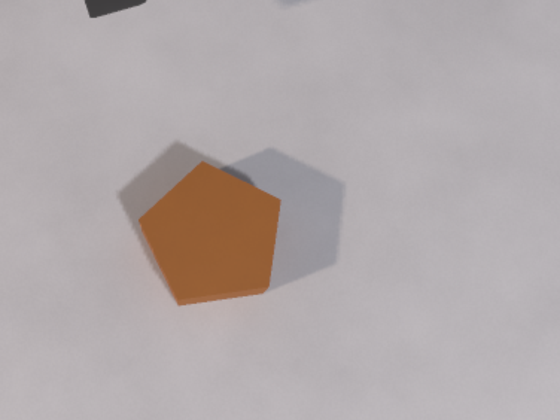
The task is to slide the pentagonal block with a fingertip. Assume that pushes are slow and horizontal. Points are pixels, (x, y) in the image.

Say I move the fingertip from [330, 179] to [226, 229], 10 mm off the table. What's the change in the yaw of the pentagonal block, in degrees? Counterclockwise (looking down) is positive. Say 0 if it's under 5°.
0
